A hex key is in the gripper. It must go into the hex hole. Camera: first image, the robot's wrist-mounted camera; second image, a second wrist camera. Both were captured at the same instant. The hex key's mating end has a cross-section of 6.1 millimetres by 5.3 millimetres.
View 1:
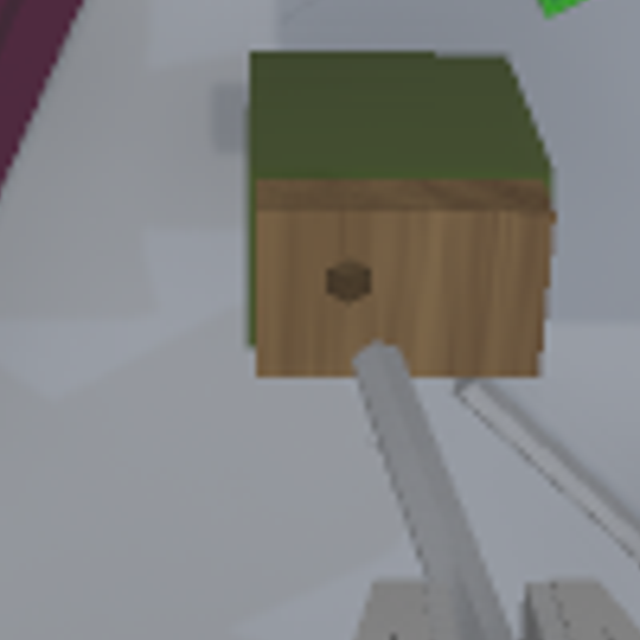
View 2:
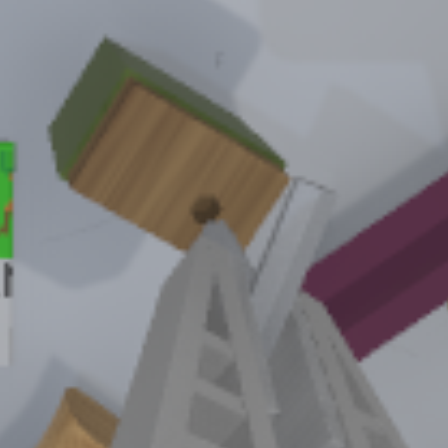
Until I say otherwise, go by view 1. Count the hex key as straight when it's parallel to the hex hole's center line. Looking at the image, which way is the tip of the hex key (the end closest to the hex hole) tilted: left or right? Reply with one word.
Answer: left
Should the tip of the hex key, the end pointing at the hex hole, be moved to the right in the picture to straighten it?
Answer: Yes
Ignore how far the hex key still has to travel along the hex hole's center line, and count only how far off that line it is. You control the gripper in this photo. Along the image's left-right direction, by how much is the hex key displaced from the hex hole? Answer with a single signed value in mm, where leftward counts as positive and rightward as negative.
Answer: -2.2 mm
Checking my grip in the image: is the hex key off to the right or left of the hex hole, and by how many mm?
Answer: Right, 2.2 mm
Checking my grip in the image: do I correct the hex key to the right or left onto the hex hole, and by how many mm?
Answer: Left, 2.2 mm
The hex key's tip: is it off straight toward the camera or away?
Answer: Toward, by 4°.
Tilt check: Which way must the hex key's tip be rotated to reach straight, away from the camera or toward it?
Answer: The tip must be rotated 4° away from the camera.
